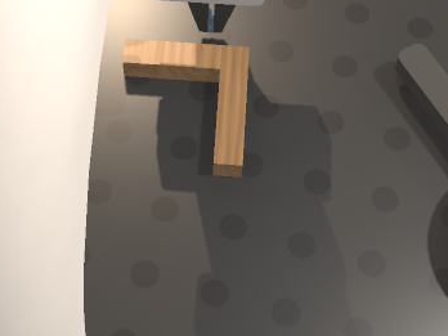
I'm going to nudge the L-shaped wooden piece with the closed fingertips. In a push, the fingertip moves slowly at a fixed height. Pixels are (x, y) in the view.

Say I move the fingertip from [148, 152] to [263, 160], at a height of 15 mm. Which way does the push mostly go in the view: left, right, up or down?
right

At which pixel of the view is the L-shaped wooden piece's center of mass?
[205, 88]

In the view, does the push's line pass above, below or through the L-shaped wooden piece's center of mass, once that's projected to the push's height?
Below it

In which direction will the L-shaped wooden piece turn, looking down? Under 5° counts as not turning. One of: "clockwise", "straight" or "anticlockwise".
anticlockwise
